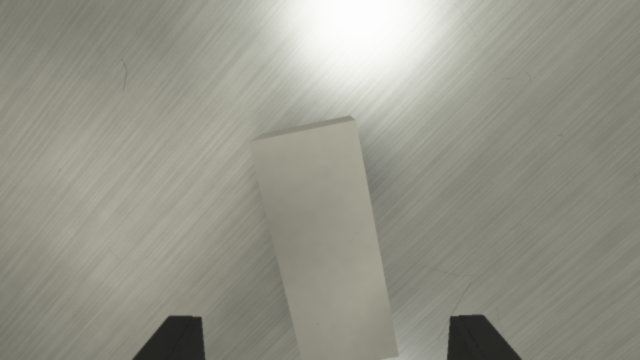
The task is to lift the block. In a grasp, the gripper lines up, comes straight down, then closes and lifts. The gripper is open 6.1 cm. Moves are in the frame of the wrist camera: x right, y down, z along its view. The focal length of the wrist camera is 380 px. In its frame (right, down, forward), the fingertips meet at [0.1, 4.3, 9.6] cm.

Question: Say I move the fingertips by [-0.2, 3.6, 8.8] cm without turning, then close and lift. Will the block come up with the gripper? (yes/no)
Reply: no

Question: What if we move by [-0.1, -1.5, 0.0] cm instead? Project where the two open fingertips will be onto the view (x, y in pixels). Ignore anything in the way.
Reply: [200, 293] and [441, 293]

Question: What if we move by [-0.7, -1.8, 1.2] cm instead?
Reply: [192, 268] and [407, 267]
